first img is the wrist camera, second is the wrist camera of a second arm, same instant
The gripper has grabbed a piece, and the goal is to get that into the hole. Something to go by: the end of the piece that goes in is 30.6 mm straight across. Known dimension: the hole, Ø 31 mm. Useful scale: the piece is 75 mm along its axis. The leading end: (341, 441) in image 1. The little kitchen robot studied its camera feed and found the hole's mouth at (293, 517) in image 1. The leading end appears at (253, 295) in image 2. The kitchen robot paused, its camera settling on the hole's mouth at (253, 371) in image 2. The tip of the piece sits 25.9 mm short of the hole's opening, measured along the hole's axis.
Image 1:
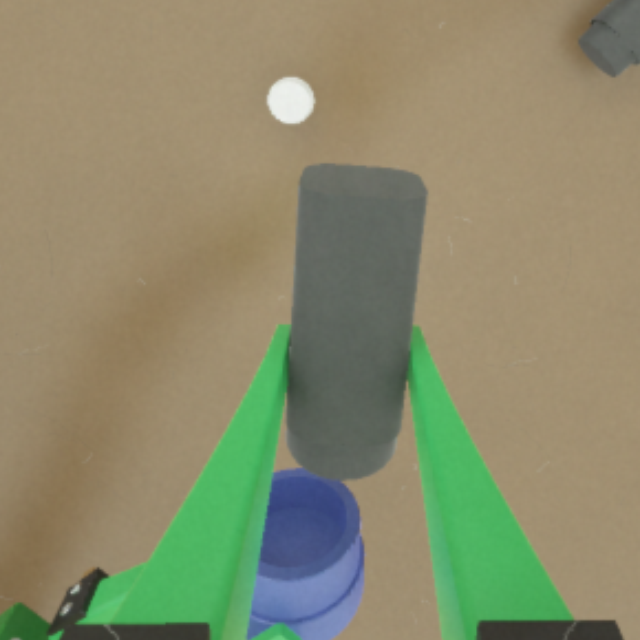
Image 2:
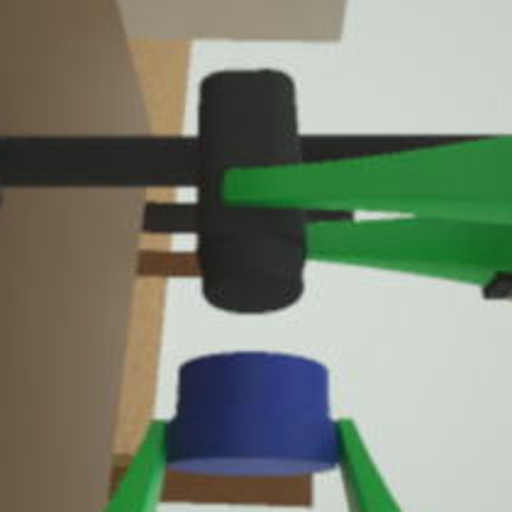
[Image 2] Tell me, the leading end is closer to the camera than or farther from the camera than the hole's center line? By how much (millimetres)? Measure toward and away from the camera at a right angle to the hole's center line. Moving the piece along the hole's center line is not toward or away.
13.5 mm farther
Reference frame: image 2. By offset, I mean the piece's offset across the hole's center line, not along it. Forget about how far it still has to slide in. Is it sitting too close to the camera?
No
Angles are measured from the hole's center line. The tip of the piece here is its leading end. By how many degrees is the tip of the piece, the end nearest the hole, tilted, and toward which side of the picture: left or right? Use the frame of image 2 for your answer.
2° to the right
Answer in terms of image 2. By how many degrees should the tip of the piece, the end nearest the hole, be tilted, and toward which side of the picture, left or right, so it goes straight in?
2° to the left
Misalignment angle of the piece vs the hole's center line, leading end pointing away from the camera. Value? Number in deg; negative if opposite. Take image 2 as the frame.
-4
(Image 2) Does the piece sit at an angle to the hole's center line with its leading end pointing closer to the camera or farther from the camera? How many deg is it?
4 degrees closer
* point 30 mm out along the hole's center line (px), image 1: (291, 431)
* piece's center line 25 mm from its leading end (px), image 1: (347, 361)
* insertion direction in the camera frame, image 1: [-0.02, 0.96, 0.29]
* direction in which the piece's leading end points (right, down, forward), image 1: [-0.08, 0.97, 0.25]
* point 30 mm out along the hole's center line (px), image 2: (255, 265)
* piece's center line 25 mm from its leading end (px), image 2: (251, 223)
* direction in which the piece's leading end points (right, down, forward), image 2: [0.03, 0.89, -0.46]
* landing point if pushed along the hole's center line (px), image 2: (251, 382)
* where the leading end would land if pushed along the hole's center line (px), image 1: (340, 515)
